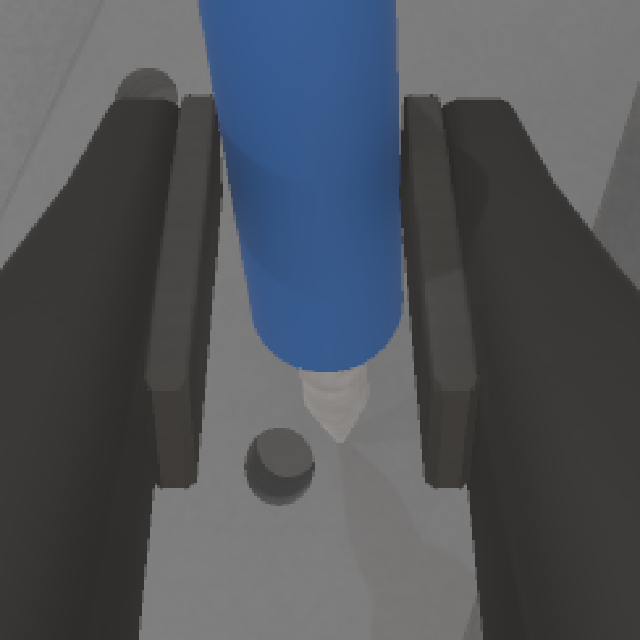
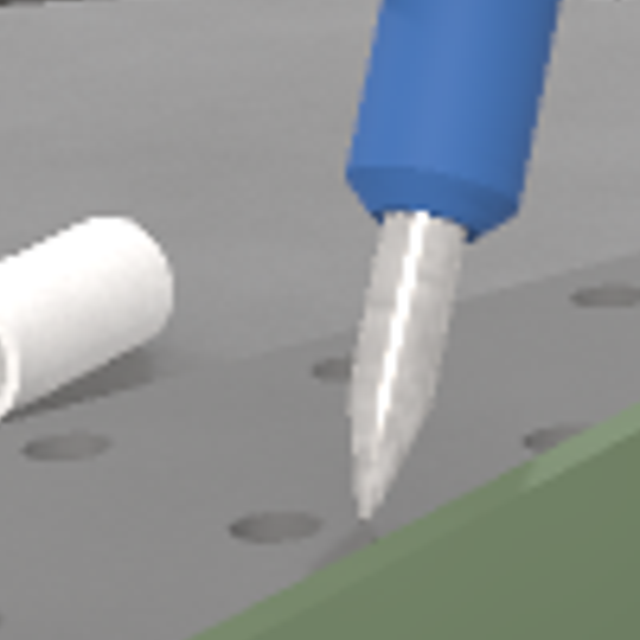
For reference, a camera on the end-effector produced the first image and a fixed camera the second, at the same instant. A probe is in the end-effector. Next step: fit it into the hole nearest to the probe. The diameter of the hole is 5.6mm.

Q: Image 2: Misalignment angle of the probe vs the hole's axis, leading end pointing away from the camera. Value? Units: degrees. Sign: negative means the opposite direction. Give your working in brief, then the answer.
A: If it were straight, the probe would be seen about 71° from end-on
It's seen about 100° from end-on
Its tail end leans 100 - 71 = 29° away from the camera, so its leading end points toward the camera
Final answer: -29
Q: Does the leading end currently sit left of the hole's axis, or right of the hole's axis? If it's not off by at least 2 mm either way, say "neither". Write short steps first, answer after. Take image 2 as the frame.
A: Leading end at (364, 520), hole at (276, 527)
Gap along the axis ≈ 0.4 mm
Pushed straight in, it lands at (365, 526)
Its miss has a component of 89.0 px right
Scale that way ≈ 17.17 px/mm
Offset = 89.0 / 17.17 = 5.2 mm
Final answer: right
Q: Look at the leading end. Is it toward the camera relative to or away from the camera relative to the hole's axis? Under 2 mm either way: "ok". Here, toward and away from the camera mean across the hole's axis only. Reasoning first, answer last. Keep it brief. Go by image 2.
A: Leading end at (364, 520), hole at (276, 527)
Gap along the axis ≈ 0.4 mm
Pushed straight in, it lands at (365, 526)
Its miss has a component of 5.0 px toward the camera
Scale that way ≈ 5.56 px/mm
Offset = 5.0 / 5.56 = 0.9 mm
Final answer: ok
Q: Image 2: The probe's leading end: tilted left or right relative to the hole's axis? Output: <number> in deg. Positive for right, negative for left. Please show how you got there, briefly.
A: Leading end at (364, 520)
30 mm back along its center line: (464, 36)
If it were straight, that would be at (332, 17)
The difference has a component of 136.0 px right
At about 17.23 px/mm, that's 136.0 / 17.23 = 7.9 mm
Its tail end leans asin(7.9 / 30) = 15° that way, so its leading end points left
Final answer: -15
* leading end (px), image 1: (340, 438)
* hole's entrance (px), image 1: (279, 466)
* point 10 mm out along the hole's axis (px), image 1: (270, 489)
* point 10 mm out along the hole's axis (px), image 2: (264, 363)
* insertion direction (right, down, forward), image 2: [0.04, 0.95, 0.29]
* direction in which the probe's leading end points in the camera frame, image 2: [-0.19, 0.96, -0.22]
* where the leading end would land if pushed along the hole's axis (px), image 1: (340, 438)
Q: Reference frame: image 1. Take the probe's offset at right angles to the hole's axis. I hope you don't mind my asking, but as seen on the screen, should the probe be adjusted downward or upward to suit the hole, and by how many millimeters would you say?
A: Downward, 2.0 mm
